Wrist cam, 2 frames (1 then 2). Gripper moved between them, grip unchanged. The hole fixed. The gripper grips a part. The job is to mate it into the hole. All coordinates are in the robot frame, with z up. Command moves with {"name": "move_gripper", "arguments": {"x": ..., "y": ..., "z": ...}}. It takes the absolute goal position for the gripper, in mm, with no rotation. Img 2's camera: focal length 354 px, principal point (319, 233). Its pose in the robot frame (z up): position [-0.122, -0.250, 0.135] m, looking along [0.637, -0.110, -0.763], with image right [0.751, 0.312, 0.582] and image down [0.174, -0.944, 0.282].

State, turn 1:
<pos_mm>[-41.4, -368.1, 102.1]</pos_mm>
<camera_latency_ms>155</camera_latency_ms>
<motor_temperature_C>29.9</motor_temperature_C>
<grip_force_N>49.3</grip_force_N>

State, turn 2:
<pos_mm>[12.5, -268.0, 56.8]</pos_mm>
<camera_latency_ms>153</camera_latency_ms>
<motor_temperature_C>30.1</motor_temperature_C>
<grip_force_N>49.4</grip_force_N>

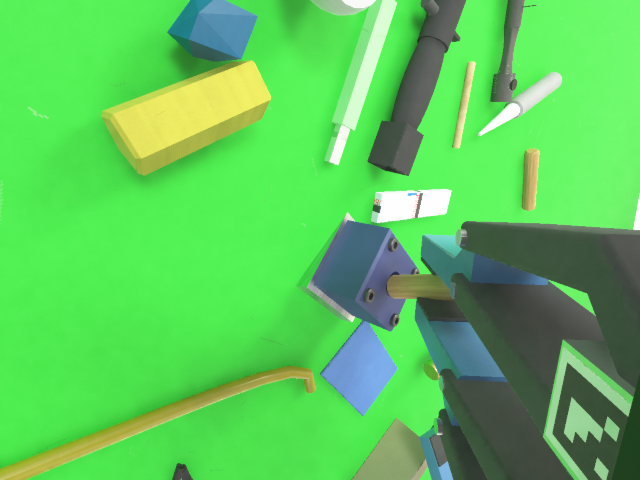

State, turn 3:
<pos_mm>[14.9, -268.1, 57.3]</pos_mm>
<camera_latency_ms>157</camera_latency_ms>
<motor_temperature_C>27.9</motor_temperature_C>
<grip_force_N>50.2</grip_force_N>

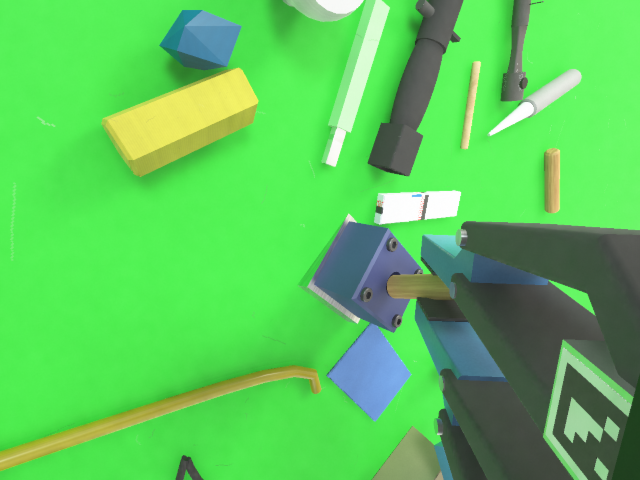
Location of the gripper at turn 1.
[-41.4, -368.1, 102.1]
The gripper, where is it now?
[14.9, -268.1, 57.3]
